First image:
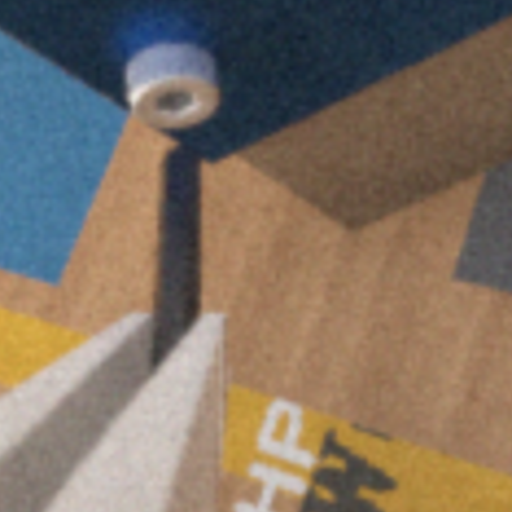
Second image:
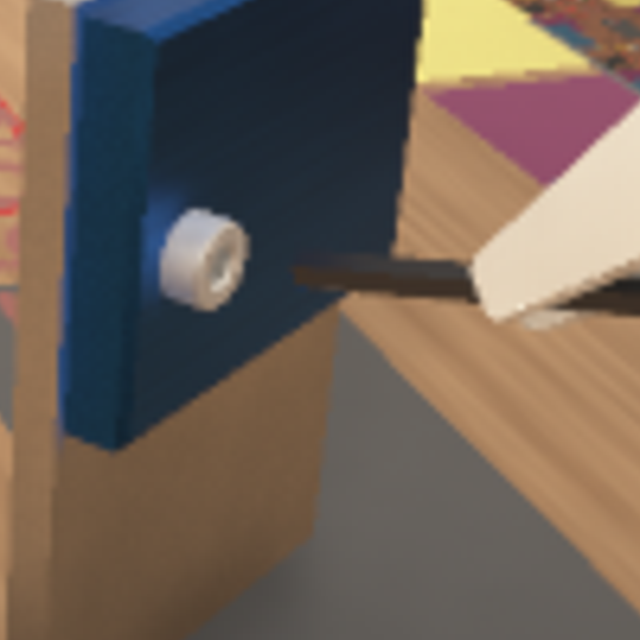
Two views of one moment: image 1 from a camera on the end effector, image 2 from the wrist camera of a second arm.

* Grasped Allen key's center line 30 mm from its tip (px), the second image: (550,289)
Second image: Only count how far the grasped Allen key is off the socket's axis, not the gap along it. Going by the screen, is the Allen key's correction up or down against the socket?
The correction is down on the screen.
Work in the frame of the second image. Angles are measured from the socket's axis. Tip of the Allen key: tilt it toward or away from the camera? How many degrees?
Toward, 6°
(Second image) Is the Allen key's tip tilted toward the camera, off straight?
No.
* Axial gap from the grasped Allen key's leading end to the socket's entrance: 9.2 mm
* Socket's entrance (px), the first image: (175,104)
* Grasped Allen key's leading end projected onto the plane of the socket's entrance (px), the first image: (172,92)
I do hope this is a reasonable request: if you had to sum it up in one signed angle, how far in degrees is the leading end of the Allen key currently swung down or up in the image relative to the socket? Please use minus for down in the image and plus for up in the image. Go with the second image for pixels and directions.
-12°
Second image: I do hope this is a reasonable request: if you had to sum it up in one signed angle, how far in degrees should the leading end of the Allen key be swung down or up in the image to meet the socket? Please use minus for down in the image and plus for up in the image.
+12°
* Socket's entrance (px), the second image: (223,266)
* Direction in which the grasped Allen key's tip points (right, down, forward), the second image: [-0.79, -0.12, 0.60]
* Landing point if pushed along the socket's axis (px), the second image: (230,245)
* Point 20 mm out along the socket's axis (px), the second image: (377,318)
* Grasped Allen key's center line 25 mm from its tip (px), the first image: (175,339)
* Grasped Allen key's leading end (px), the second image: (300,268)
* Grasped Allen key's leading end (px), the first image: (181,156)
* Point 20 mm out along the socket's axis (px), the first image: (195,249)
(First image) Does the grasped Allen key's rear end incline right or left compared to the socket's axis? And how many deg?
Left, 7 degrees
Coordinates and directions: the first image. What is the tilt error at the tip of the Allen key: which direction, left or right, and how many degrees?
Right, 7°
